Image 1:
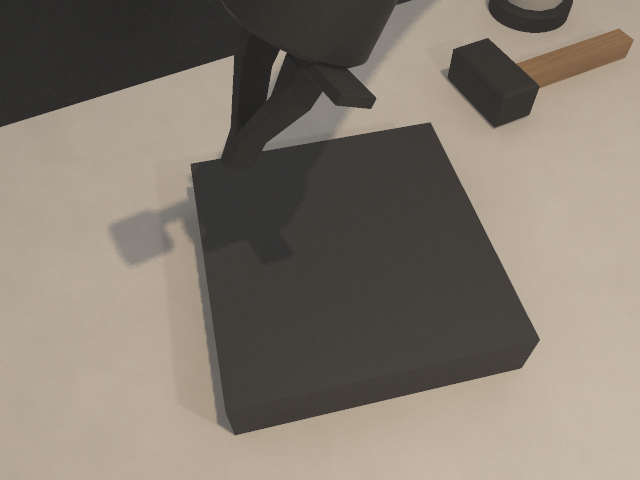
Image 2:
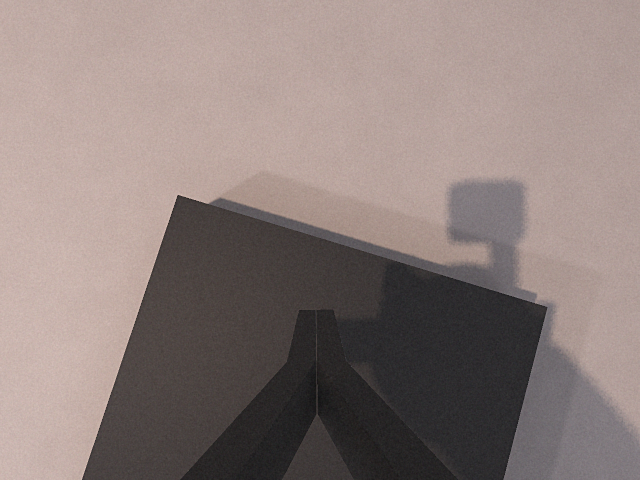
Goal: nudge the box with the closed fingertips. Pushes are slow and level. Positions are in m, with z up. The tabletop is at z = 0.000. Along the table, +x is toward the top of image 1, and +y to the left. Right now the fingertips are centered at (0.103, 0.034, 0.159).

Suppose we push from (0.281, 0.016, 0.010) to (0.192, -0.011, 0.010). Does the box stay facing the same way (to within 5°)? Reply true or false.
true
